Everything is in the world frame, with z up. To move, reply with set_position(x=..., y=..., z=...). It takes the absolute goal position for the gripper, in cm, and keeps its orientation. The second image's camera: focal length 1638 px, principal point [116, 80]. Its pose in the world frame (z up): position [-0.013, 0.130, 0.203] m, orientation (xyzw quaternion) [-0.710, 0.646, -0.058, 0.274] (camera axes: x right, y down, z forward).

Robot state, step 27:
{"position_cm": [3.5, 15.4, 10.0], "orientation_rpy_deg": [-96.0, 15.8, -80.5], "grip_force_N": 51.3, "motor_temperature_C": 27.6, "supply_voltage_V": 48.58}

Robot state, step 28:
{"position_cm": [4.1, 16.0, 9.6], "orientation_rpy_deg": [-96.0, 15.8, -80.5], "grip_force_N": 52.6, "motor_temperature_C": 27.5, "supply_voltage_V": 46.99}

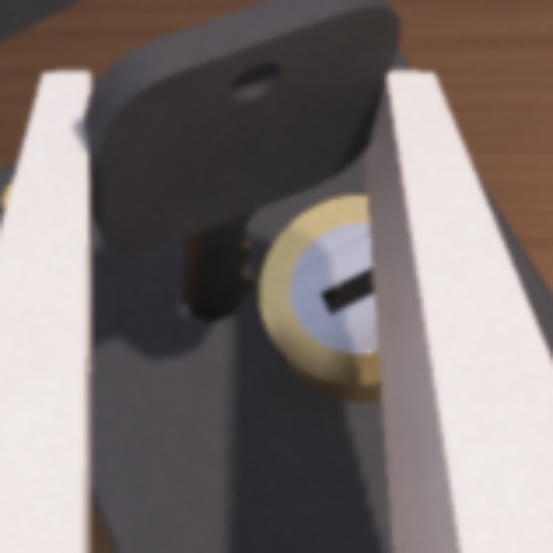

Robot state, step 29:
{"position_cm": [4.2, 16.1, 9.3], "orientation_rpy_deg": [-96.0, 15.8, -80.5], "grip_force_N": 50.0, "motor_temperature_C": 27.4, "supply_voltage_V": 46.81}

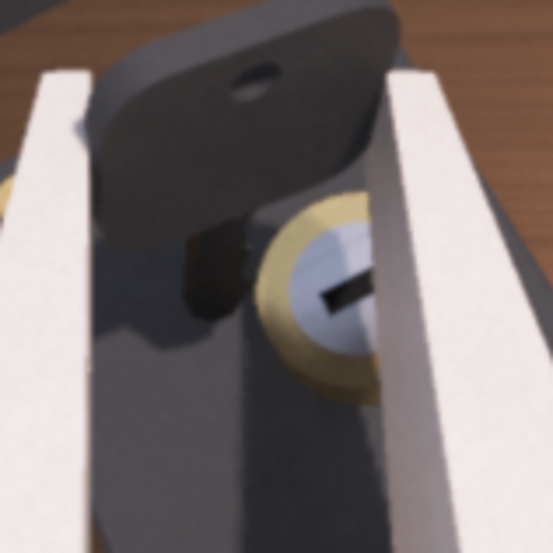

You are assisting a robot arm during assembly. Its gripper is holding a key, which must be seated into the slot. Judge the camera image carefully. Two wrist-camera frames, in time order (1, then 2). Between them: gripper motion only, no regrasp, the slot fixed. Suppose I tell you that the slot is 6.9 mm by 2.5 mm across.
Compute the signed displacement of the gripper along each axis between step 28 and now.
[0.1, 0.1, -0.3]
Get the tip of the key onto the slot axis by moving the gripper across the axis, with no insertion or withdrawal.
set_position(x=4.5, y=14.9, z=9.3)
